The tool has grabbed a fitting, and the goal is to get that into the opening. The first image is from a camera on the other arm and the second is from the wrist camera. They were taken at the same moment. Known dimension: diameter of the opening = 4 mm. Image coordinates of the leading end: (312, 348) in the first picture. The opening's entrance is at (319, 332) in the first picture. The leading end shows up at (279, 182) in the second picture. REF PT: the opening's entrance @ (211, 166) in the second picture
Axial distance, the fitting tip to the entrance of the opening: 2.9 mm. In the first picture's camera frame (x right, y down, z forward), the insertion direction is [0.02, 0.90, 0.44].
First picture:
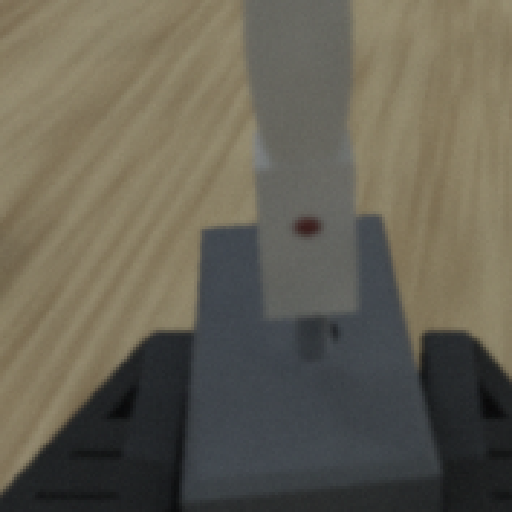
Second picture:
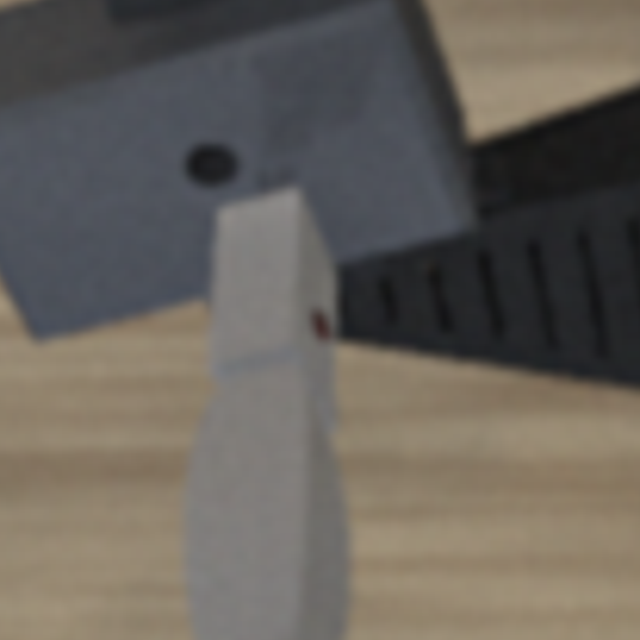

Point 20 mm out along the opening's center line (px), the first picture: (312, 165)
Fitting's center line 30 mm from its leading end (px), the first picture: (298, 64)
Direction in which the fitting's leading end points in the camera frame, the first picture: [0.02, 0.90, 0.44]
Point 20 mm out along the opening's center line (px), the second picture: (197, 351)
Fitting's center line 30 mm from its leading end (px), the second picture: (270, 489)
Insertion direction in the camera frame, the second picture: [-0.03, -0.60, 0.80]
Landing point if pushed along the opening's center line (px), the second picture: (280, 159)
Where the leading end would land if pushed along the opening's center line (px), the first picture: (313, 371)
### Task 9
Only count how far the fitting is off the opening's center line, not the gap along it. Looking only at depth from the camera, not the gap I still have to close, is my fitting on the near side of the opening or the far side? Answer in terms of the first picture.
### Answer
It's on the near side.
